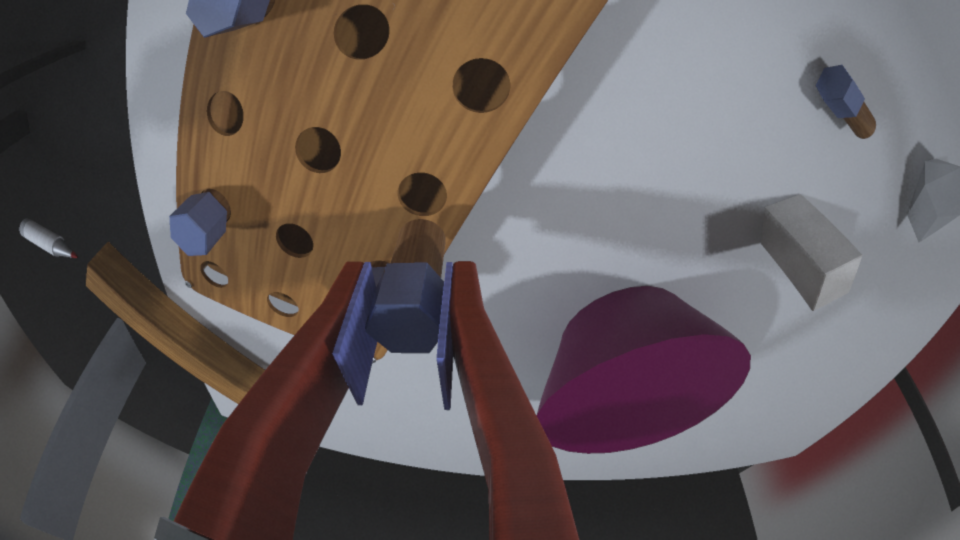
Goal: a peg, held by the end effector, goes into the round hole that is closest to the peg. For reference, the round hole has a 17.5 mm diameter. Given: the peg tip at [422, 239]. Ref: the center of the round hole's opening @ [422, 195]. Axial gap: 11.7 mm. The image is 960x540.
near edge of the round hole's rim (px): [427, 173]
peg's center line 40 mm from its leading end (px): [404, 329]
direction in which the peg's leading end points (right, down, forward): [0.00, -0.64, 0.77]
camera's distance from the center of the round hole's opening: 12.9 cm
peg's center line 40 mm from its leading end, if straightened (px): [404, 329]
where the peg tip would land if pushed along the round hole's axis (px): [426, 220]
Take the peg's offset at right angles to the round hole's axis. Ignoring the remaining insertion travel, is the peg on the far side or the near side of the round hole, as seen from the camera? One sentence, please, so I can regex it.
It is on the far side.
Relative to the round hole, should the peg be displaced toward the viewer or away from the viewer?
Toward the viewer
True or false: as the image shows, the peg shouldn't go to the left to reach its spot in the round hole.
False
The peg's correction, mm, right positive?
-4 mm
